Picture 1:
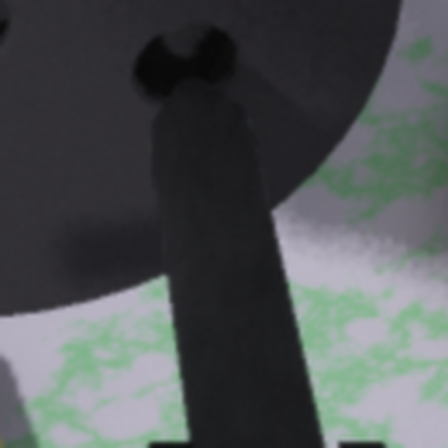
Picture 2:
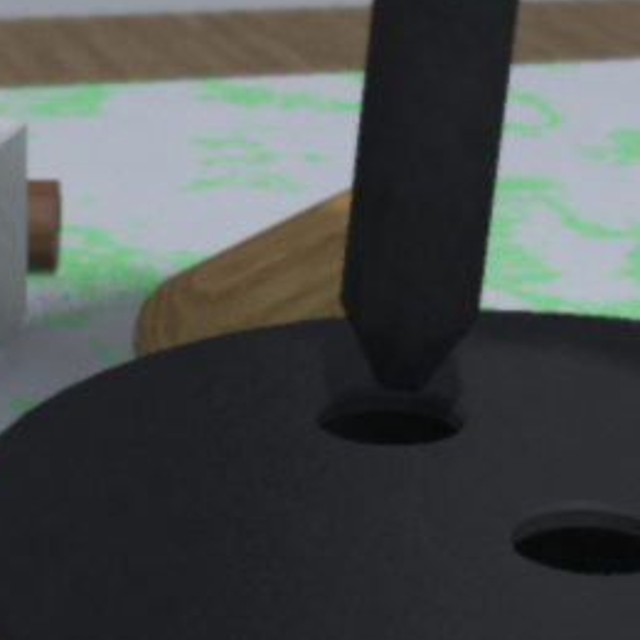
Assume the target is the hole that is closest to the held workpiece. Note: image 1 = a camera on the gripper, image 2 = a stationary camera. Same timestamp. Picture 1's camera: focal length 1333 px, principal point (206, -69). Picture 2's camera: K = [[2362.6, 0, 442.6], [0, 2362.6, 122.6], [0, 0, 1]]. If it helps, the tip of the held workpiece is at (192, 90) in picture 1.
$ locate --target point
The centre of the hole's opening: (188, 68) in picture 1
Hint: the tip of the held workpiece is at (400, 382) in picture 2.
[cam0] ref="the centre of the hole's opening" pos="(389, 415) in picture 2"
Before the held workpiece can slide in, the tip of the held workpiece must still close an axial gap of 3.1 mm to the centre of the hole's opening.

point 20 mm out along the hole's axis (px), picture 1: (220, 168)
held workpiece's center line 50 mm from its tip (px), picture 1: (248, 400)
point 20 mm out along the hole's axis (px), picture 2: (396, 227)
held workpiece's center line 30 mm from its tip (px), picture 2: (433, 102)
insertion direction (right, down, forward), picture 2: [-0.04, 0.97, 0.25]
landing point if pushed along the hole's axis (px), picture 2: (399, 411)
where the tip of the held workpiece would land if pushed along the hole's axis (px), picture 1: (187, 76)
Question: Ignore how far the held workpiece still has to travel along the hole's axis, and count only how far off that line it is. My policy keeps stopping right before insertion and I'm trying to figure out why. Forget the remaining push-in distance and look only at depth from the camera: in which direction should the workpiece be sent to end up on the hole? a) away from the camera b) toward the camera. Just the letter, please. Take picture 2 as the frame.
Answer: b
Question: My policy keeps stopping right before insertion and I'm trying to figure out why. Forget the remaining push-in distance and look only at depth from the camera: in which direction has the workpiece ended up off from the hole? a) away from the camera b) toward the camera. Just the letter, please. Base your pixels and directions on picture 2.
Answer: a
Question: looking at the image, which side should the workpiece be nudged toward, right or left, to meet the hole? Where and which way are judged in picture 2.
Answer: left
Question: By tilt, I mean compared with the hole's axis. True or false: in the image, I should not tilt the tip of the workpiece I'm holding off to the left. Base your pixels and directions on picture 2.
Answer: True
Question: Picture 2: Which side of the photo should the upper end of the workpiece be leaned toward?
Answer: The left.
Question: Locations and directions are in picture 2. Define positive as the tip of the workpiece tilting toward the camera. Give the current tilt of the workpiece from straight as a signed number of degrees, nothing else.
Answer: -2.4
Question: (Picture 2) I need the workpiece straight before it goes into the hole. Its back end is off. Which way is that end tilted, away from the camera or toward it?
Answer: Toward the camera.
